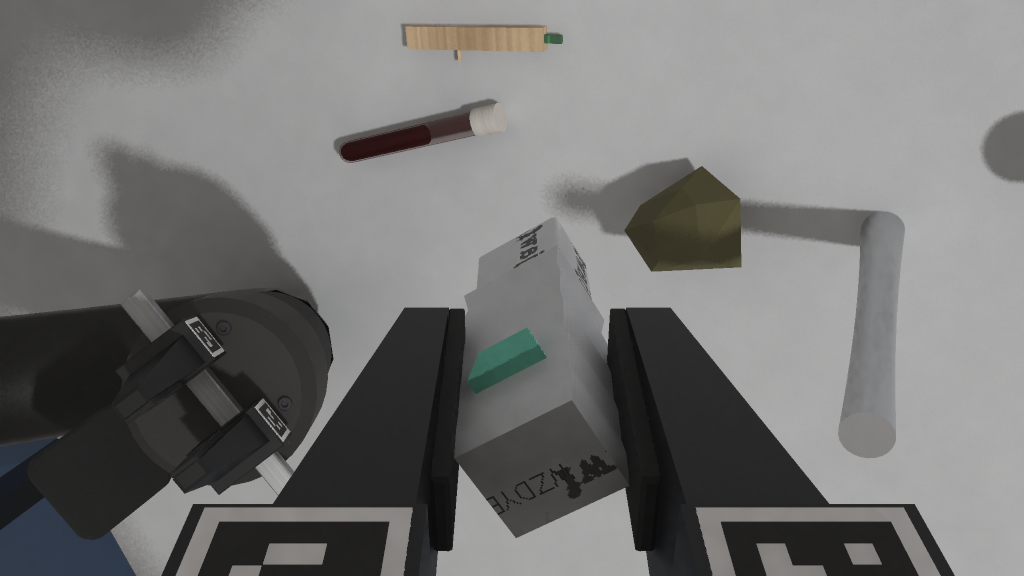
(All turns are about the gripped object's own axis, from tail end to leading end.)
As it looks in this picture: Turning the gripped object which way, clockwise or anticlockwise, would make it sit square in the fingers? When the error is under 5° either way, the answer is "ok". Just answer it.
Clockwise

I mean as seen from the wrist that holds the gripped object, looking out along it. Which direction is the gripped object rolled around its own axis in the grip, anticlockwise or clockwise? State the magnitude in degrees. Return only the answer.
31° anticlockwise

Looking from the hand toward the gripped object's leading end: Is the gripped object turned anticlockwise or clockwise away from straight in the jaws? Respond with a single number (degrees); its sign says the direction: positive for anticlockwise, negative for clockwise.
31

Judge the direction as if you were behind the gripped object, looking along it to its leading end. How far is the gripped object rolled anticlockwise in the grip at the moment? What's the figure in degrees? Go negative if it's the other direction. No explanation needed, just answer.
31
